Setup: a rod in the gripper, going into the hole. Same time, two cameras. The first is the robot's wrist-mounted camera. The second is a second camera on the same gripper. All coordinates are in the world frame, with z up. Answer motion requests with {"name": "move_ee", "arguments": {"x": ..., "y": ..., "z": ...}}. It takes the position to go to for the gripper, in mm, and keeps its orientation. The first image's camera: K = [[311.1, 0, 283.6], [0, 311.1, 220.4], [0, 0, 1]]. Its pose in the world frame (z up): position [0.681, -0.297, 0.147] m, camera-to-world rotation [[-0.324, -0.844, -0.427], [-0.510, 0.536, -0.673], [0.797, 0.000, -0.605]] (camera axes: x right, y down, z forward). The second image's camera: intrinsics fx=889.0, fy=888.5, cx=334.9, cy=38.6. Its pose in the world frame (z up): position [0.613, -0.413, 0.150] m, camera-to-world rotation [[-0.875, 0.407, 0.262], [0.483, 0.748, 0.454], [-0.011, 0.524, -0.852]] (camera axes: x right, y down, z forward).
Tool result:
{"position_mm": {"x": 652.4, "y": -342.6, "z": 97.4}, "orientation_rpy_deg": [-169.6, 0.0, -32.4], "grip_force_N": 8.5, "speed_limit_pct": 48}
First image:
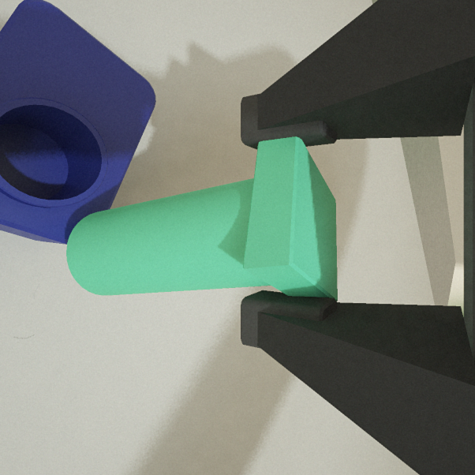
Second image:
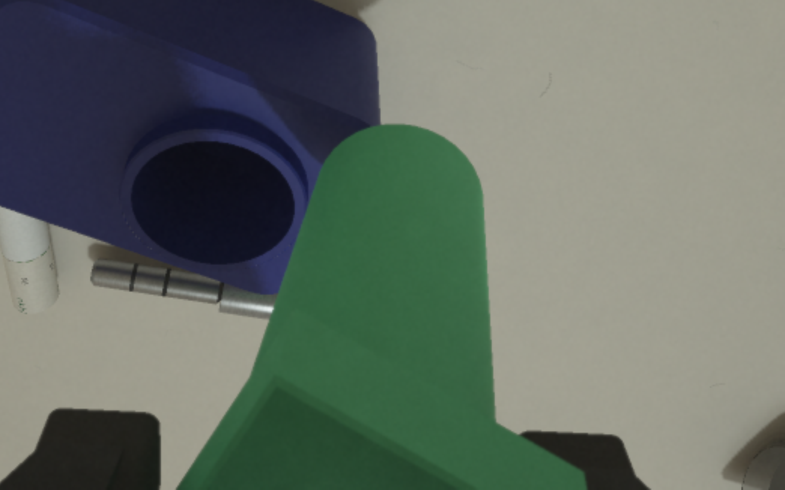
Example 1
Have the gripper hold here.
{"name": "move_ee", "arguments": {"x": 652.4, "y": -342.6, "z": 97.4}}
